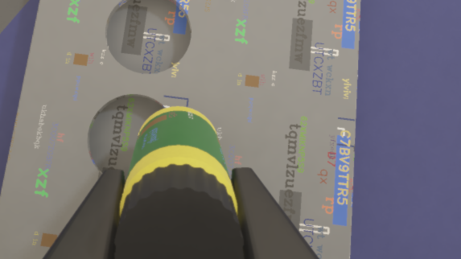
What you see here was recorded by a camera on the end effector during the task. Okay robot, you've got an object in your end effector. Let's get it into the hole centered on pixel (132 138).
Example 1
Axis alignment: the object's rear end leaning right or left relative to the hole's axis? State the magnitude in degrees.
0.5° left
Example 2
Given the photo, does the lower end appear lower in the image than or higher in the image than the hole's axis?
lower
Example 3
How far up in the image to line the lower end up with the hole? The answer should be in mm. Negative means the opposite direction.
2.0
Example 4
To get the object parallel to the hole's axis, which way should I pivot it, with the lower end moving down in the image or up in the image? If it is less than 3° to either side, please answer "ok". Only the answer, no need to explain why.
down
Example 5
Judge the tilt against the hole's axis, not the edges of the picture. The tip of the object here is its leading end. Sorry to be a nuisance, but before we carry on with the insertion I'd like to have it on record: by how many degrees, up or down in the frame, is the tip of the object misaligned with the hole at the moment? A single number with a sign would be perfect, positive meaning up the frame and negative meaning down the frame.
+21.3°
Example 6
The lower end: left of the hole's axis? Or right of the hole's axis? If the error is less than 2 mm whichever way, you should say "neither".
right
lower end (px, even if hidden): (177, 144)
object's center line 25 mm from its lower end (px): (178, 175)
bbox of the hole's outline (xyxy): [87, 94, 178, 185]
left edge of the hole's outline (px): (87, 138)
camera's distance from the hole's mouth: 15.6 cm
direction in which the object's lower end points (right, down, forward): [-0.01, -0.13, 0.99]
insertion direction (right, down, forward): [-0.02, 0.24, 0.97]
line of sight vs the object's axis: 17.3°
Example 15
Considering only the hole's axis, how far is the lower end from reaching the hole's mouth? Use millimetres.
Can't tell exactly from nearly end-on: probably 0 to 9 mm. A look from the side would help.
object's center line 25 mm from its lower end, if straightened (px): (179, 137)
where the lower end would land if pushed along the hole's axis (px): (177, 145)
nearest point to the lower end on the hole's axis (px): (131, 137)
